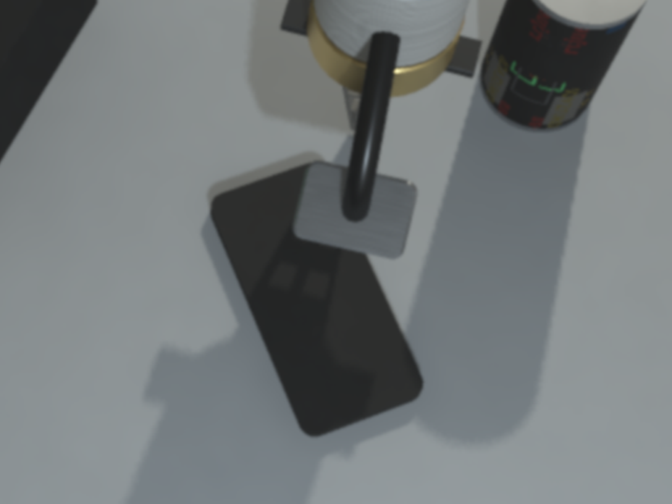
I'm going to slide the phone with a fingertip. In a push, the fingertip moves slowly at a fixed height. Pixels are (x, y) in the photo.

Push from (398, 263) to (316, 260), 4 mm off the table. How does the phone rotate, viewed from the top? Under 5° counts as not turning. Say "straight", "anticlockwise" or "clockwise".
anticlockwise
